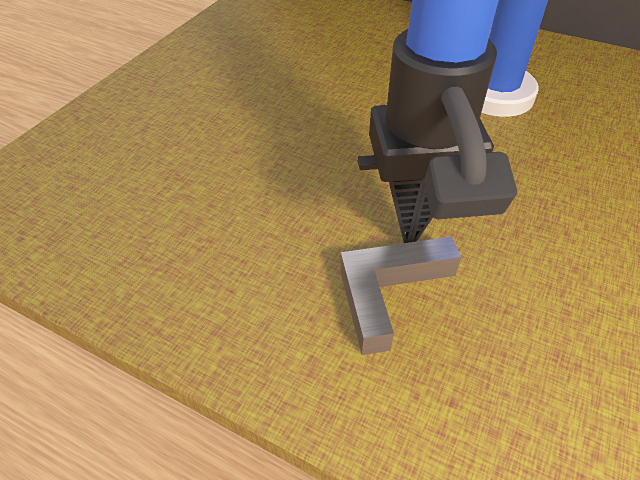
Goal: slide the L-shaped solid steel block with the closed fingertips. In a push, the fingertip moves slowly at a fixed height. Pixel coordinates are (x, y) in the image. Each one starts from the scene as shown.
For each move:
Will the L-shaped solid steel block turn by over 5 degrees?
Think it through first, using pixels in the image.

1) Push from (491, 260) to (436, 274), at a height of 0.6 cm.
Center of mass: (387, 281)
The line of the push goes through the center of mass.
That leaves almost no lever to turn it.
Answer: No

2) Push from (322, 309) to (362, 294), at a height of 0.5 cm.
Center of mass: (387, 281)
Looking along the push, its line passes 0.2 cm left of the center of mass.
That leaves almost no lever to turn it.
Answer: No

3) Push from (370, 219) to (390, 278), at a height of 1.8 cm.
Center of mass: (387, 281)
Looking along the push, its line passes 0.1 cm left of the center of mass.
That leaves almost no lever to turn it.
Answer: No

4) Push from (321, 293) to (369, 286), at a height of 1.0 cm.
Center of mass: (387, 281)
Looking along the push, its line passes 0.1 cm right of the center of mass.
That leaves almost no lever to turn it.
Answer: No

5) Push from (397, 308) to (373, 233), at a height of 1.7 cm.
Center of mass: (387, 281)
The line of the push goes through the center of mass.
That leaves almost no lever to turn it.
Answer: No

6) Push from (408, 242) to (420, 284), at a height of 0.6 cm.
Center of mass: (387, 281)
Looking along the push, its line passes 2.9 cm left of the center of mass.
Pushing on the left turns it clockwise.
Answer: Yes

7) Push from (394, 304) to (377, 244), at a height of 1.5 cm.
Center of mass: (387, 281)
The line of the push goes through the center of mass.
That leaves almost no lever to turn it.
Answer: No

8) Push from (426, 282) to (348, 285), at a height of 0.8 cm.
Center of mass: (387, 281)
Looking along the push, its line passes 0.1 cm right of the center of mass.
That leaves almost no lever to turn it.
Answer: No
